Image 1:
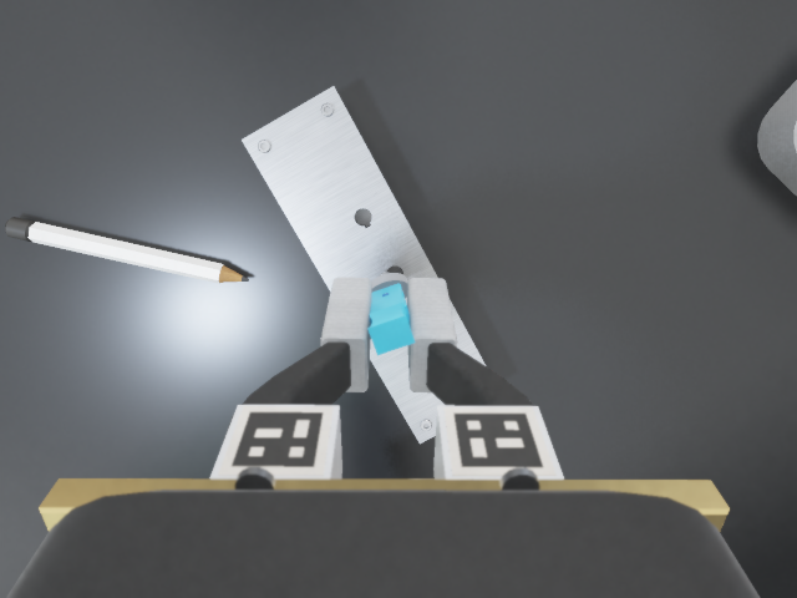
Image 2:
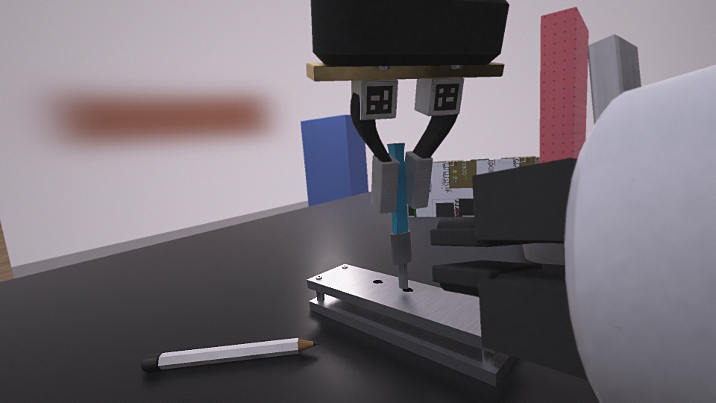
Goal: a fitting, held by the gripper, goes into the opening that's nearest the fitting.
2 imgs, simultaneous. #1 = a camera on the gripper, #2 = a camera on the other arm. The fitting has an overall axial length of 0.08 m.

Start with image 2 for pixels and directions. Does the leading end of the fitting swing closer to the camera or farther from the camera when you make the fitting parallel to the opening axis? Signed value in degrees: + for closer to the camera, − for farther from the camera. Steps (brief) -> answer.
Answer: If it were straight, the fitting would be seen about 67° from end-on
It's seen about 68° from end-on
Its rear end leans 68 - 67 = 1° farther from the camera, so its leading end points closer to the camera
=> -1
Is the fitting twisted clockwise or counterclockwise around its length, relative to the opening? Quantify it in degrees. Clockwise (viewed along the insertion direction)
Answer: Clockwise, 10°
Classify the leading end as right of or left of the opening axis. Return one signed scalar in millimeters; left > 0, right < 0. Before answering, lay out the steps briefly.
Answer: Leading end at (403, 287), opening at (407, 289)
Gap along the axis ≈ 2.6 mm
Pushed straight in, it lands at (403, 291)
Its miss has a component of 4.1 px left
Scale that way ≈ 1.79 px/mm
Offset = 4.1 / 1.79 = 2.3 mm
=> 2.3
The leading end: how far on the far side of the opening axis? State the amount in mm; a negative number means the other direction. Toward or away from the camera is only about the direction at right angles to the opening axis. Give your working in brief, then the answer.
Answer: Leading end at (403, 287), opening at (407, 289)
Gap along the axis ≈ 2.6 mm
Pushed straight in, it lands at (403, 291)
Its miss has a component of 1.8 px closer to the camera
Scale that way ≈ 0.73 px/mm
Offset = 1.8 / 0.73 = 2.5 mm
=> -2.5
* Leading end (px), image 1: (386, 279)
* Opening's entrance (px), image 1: (395, 274)
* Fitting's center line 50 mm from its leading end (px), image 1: (388, 307)
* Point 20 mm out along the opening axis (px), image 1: (396, 283)
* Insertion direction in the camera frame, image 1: [-0.02, -0.19, 0.98]
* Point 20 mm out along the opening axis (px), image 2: (405, 255)
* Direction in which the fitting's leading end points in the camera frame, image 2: [0.07, 0.99, 0.14]
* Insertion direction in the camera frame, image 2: [0.07, 0.99, 0.15]
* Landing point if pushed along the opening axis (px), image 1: (386, 277)
